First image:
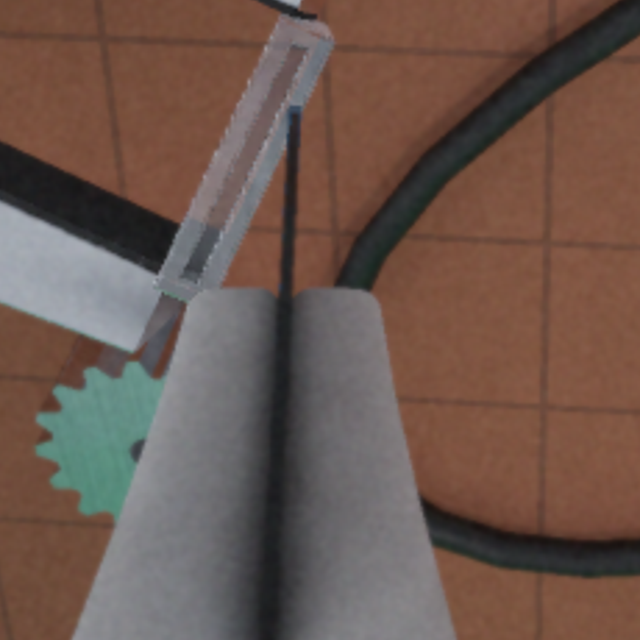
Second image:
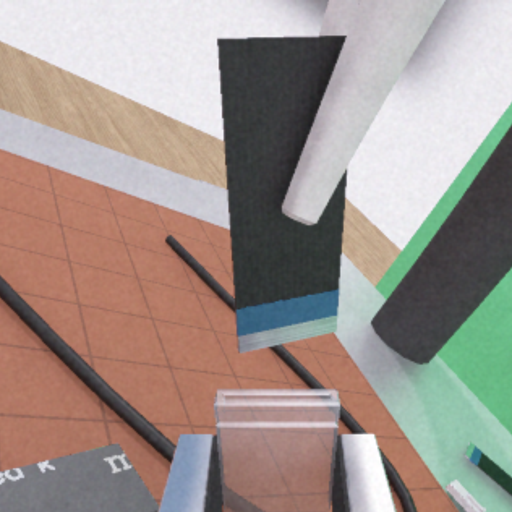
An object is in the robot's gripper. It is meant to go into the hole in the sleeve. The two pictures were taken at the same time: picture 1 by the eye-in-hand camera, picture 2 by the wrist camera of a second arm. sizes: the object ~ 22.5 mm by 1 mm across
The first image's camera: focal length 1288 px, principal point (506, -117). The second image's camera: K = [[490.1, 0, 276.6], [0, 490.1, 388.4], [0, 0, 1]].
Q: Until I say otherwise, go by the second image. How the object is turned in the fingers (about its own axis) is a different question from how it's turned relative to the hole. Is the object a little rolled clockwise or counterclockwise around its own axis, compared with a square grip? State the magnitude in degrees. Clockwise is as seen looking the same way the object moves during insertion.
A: 0 degrees

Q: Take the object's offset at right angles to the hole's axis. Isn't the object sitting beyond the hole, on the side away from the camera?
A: Yes

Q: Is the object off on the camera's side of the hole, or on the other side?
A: the other side

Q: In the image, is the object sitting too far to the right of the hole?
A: Yes

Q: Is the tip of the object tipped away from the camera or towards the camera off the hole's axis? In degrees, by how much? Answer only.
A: away, 1 degree

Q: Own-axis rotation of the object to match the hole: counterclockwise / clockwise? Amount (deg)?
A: clockwise, 22 degrees

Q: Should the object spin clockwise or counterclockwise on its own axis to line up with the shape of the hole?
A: clockwise
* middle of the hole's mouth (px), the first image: (245, 163)
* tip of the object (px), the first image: (288, 235)
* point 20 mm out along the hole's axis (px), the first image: (235, 201)
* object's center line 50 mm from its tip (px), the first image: (277, 443)
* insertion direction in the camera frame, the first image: [-0.16, 0.07, 0.98]
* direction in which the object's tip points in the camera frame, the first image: [-0.16, 0.08, 0.98]
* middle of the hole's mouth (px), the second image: (277, 396)
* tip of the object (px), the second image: (288, 341)
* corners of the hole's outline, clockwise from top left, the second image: (224, 393), (329, 393), (330, 398), (223, 398)
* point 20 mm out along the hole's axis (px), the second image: (277, 313)
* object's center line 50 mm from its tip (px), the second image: (289, 59)
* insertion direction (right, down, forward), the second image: [0.00, 0.81, 0.59]
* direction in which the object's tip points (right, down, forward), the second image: [0.01, 0.80, 0.60]
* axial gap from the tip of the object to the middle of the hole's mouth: 10.6 mm
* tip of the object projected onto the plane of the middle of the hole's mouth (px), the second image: (287, 381)
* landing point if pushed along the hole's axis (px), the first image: (288, 212)

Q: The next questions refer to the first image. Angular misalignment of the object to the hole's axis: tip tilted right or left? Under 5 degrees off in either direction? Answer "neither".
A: neither
